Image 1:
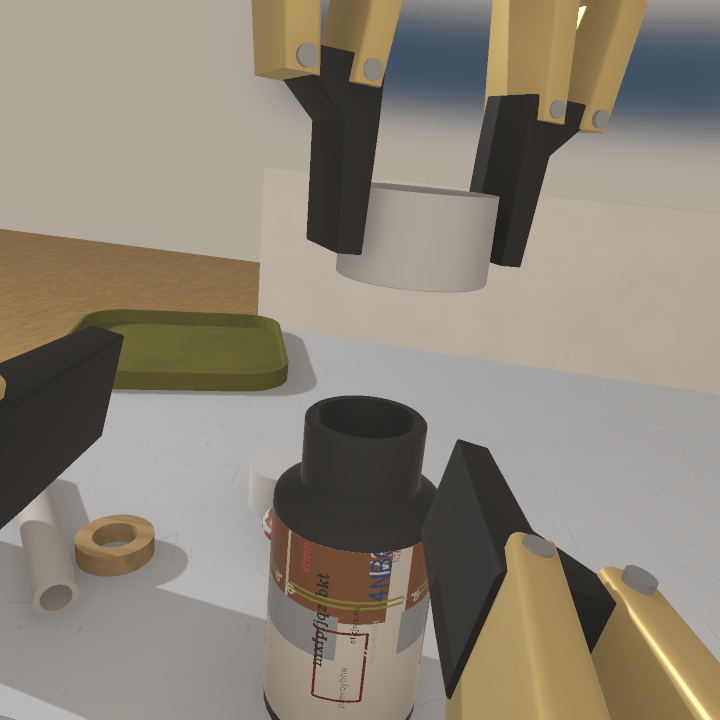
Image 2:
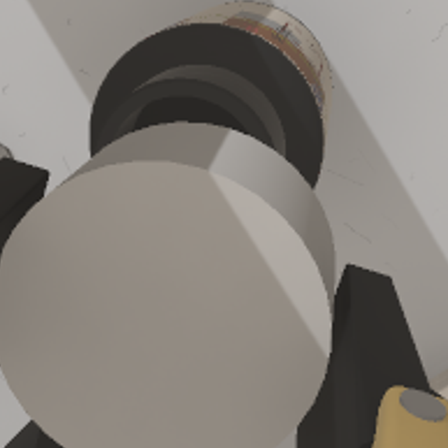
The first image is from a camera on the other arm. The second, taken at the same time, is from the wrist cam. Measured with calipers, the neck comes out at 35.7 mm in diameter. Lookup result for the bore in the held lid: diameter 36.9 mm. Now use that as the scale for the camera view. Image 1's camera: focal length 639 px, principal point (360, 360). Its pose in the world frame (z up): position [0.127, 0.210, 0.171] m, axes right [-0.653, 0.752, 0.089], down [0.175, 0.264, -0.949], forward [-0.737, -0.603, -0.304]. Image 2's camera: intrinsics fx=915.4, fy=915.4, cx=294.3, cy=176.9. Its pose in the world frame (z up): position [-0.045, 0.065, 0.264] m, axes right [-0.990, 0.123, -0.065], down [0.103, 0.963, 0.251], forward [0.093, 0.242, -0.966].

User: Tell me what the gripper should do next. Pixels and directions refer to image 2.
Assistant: Move the held lid 8.8 mm to the left and 2.8 mm toward the top of the picture. Then slide it straight on.
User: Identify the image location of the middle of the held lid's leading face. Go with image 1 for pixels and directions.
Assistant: (410, 276)
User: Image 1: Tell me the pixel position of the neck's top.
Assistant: (366, 416)
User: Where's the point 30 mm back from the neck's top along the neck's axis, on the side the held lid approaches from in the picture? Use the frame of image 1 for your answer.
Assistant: (376, 316)
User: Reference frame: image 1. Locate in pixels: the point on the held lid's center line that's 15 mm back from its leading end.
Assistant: (416, 221)
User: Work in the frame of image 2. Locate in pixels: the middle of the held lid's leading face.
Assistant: (192, 262)
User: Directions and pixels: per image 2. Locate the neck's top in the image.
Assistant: (183, 172)
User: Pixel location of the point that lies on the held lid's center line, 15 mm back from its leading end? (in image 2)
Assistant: (172, 302)
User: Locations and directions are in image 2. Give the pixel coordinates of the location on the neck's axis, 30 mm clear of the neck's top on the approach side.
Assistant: (149, 219)
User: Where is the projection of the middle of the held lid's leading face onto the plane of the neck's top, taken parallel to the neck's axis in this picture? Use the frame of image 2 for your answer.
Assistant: (230, 187)
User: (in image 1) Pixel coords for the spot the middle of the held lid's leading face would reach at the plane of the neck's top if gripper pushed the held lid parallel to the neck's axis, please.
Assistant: (394, 414)
